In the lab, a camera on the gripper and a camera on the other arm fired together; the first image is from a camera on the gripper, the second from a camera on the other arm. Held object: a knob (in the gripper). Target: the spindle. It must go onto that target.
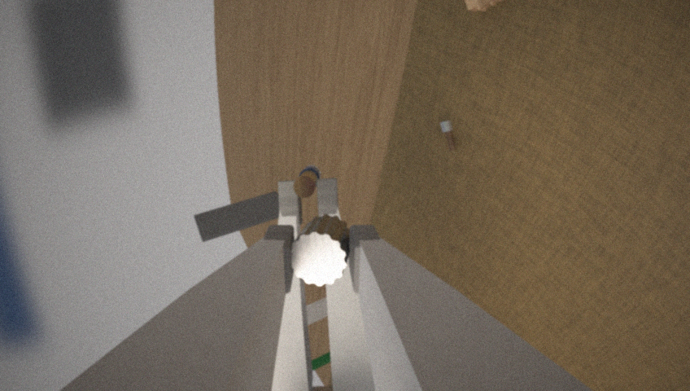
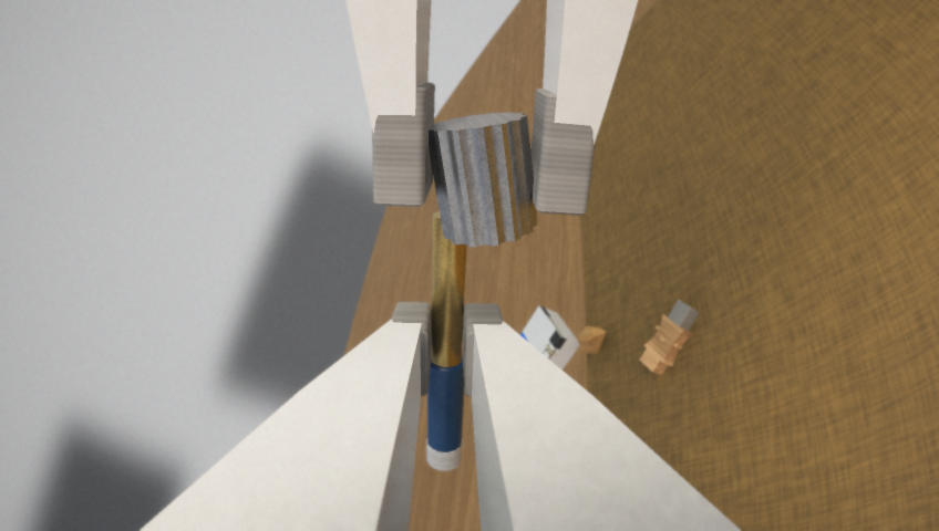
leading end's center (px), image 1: (327, 237)
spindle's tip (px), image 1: (304, 187)
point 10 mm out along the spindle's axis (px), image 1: (302, 190)
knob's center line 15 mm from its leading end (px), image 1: (320, 253)
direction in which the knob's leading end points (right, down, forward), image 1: [0.13, -0.19, 0.97]
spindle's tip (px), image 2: (450, 215)
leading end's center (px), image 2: (490, 227)
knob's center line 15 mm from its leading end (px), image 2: (479, 150)
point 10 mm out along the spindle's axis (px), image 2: (451, 172)
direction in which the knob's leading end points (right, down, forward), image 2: [0.14, 0.90, 0.40]
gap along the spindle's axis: 2.7 mm
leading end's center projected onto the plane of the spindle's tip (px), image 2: (489, 240)
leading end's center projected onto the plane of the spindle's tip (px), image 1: (327, 235)

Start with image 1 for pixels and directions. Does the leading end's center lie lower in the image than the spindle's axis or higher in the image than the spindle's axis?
lower

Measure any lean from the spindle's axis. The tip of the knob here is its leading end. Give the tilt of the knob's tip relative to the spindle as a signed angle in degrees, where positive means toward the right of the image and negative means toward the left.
+10°

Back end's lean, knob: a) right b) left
b

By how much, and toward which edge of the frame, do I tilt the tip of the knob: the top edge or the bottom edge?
5° toward the bottom edge

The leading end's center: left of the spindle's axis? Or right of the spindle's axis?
right

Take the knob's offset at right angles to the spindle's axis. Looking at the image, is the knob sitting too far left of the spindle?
No
